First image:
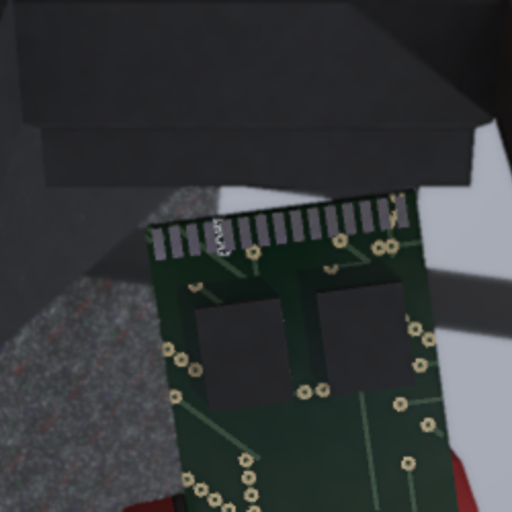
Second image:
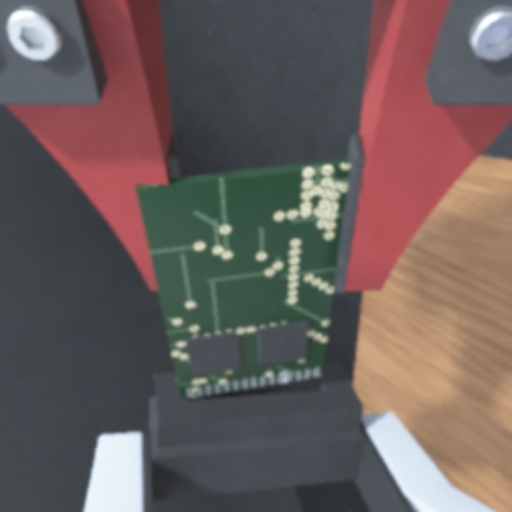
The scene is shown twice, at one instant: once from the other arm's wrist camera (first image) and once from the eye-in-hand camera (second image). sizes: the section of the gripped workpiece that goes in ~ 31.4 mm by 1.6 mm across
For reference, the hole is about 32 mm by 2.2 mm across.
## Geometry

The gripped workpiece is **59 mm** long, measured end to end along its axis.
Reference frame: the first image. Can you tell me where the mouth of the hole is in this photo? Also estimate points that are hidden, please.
(258, 149)
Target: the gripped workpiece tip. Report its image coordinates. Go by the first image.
(279, 207)
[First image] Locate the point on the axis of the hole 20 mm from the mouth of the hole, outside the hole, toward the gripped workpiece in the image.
(258, 293)
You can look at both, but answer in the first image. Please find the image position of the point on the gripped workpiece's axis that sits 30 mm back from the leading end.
(315, 457)
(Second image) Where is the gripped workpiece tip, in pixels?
(251, 384)
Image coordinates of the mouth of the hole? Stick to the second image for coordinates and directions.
(257, 390)
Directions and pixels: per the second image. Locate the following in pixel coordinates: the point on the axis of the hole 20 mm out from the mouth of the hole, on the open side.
(264, 319)
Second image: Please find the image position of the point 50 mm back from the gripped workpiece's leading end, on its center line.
(246, 218)
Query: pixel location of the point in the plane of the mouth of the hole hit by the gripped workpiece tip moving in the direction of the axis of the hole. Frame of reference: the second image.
(250, 402)
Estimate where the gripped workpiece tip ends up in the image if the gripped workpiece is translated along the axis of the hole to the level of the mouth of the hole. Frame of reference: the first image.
(280, 167)
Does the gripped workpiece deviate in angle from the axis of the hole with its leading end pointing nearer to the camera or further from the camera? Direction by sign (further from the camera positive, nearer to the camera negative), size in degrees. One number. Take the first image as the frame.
18
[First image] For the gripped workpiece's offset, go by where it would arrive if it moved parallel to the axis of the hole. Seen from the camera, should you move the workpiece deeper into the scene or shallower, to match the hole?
Deeper
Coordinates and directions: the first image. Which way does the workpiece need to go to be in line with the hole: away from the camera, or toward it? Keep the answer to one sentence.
It needs to go away from the camera.
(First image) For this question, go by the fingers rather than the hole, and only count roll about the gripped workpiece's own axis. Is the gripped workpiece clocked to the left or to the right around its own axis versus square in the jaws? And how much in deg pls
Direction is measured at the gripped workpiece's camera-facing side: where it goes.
Left, 10 degrees
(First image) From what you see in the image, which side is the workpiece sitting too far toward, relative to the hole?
The right
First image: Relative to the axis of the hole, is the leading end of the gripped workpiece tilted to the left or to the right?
Left
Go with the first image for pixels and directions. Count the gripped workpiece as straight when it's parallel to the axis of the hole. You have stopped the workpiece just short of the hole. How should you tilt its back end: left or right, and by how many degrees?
Left, 8°
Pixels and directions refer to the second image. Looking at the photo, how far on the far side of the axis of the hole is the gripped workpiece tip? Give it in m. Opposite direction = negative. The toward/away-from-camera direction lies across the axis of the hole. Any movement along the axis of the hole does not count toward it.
-0.0046
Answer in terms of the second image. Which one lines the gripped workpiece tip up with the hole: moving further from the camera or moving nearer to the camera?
Further
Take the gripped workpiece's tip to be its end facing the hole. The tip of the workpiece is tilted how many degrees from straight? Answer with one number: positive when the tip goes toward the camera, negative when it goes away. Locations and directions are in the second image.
-19°
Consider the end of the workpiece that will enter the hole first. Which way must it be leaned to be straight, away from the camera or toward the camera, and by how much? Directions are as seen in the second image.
Toward the camera, 19°
